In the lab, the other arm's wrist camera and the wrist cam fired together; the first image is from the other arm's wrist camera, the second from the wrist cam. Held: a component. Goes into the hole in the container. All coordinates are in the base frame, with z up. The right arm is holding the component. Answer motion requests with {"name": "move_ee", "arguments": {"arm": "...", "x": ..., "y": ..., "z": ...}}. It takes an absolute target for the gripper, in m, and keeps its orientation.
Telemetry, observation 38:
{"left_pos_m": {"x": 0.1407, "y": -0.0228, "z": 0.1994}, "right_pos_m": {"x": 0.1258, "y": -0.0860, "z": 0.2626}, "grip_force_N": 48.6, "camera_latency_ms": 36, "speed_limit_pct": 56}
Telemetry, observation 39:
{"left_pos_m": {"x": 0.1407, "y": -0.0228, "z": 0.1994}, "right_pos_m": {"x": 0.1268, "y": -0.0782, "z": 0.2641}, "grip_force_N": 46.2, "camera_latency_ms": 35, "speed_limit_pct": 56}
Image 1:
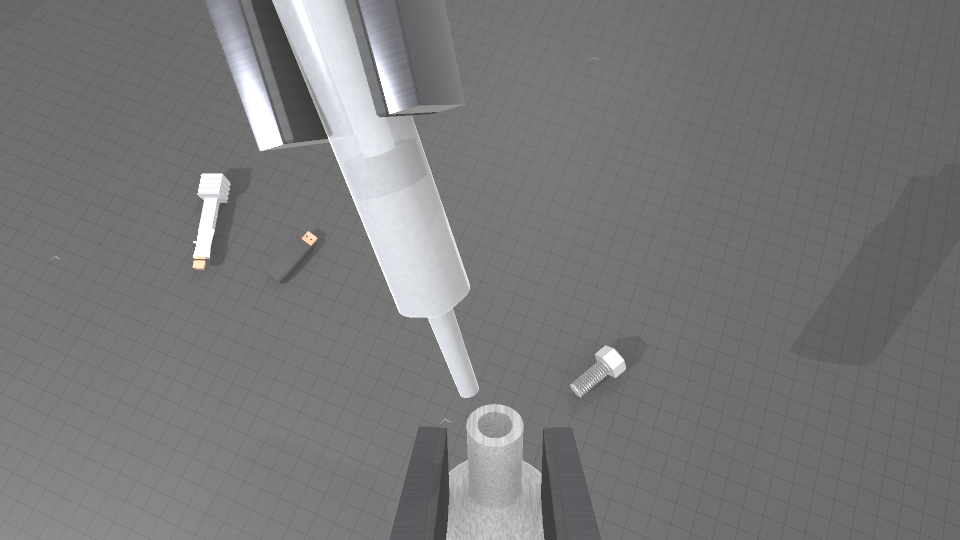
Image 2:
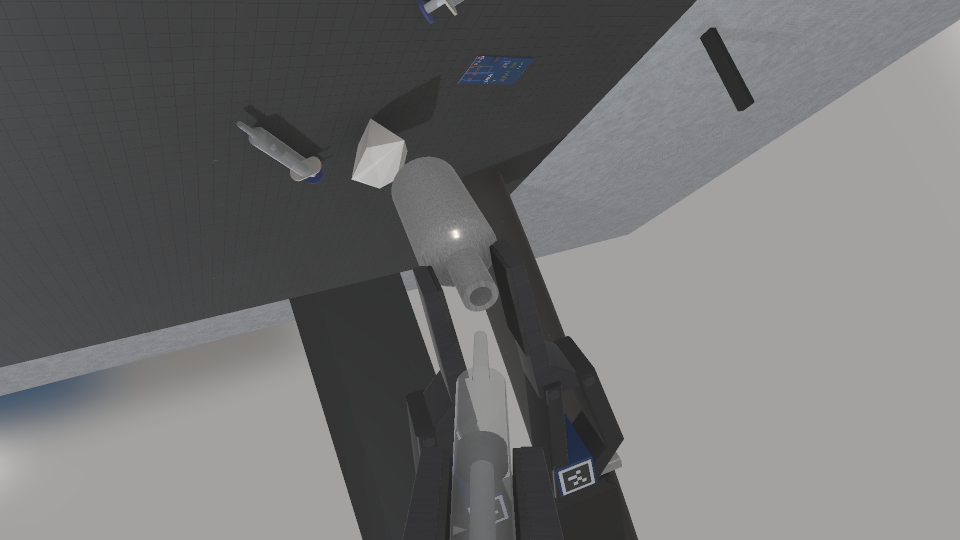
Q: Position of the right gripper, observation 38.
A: {"x": 0.1258, "y": -0.0860, "z": 0.2626}
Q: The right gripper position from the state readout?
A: {"x": 0.1268, "y": -0.0782, "z": 0.2641}
